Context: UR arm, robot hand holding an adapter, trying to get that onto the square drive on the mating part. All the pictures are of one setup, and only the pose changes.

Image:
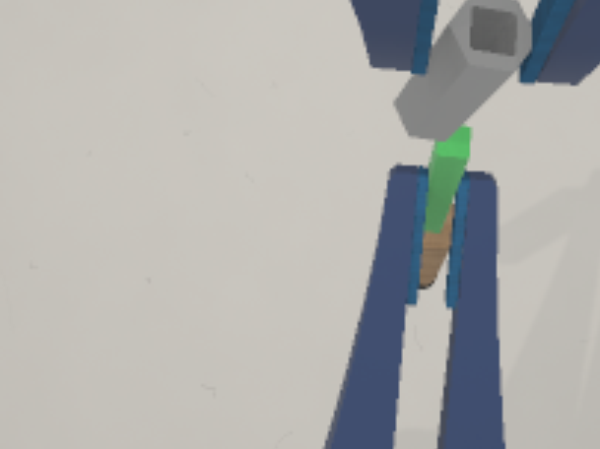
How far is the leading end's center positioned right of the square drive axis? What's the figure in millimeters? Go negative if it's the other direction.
-5.8
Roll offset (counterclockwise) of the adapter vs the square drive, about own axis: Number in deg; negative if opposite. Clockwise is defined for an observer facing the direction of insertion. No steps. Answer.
-0.3
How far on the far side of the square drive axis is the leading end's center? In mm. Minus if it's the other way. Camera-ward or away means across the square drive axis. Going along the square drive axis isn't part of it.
+0.2
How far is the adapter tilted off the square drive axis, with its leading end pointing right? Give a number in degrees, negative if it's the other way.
-11.1
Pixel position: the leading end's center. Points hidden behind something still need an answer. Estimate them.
(428, 109)
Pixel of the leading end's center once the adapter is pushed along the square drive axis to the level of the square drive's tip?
(424, 132)
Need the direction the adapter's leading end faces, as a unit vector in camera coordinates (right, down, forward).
[-0.19, 0.38, 0.91]
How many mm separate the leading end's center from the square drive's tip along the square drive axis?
13.1 mm

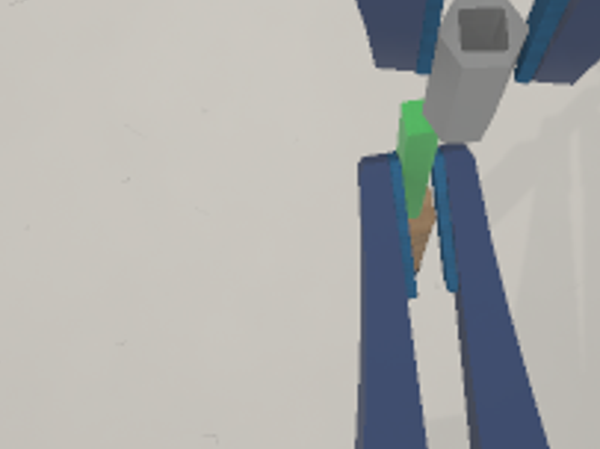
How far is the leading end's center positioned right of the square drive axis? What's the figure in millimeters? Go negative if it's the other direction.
+6.3
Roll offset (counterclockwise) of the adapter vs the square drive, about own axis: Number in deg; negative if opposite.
-7.2
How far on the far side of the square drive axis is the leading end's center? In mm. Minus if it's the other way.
+2.3
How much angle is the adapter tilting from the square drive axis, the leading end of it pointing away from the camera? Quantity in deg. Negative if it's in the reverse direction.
0.0
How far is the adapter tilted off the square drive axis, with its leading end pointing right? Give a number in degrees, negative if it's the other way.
0.0
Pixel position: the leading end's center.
(458, 112)
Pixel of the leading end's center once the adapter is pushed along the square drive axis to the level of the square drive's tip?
(458, 112)
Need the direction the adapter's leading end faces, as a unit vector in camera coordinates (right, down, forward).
[0.00, 0.40, 0.92]
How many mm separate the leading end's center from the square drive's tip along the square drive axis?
0.1 mm
